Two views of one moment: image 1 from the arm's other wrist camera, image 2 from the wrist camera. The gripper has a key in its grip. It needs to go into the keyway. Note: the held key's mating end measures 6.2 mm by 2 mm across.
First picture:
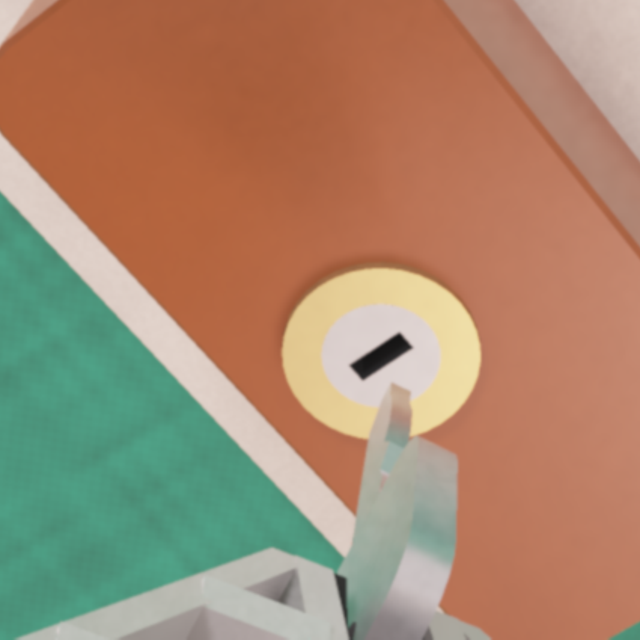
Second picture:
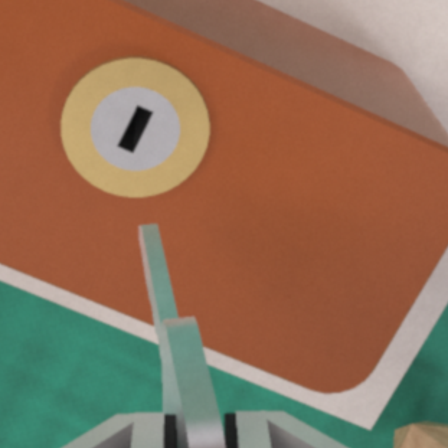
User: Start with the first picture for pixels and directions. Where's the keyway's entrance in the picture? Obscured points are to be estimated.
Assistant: (381, 356)

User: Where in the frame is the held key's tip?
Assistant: (396, 395)

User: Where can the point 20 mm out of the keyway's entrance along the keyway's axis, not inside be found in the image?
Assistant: (379, 477)

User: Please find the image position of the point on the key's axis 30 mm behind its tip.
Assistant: (375, 567)

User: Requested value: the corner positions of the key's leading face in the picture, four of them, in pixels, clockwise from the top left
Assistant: (391, 381), (410, 391), (401, 408), (382, 398)

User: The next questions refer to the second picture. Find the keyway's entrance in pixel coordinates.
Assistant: (135, 129)

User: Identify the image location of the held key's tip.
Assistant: (146, 231)

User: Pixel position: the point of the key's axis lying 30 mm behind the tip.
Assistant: (183, 409)

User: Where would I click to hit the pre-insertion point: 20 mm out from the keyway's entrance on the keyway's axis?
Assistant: (131, 190)

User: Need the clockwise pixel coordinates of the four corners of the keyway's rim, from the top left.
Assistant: (137, 104), (153, 112), (133, 153), (117, 146)

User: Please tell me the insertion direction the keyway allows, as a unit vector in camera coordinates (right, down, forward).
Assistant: [-0.02, -0.28, 0.96]

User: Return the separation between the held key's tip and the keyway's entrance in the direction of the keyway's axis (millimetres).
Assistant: 17.2 mm

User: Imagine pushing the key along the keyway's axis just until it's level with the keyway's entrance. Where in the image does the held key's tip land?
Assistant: (148, 174)

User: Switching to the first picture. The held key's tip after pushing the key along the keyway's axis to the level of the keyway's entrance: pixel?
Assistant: (396, 298)

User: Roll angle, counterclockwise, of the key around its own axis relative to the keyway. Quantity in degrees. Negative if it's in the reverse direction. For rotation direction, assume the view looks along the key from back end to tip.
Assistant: 27

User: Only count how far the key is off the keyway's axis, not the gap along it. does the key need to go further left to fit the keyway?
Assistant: yes

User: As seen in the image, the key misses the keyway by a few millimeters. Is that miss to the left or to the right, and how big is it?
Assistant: To the right, 1.5 mm

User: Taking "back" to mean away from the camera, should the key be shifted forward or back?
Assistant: back

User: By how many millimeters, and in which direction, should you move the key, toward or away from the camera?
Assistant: 6.8 mm away from the camera

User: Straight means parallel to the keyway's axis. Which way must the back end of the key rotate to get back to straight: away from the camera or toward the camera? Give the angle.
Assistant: Away from the camera, 10°
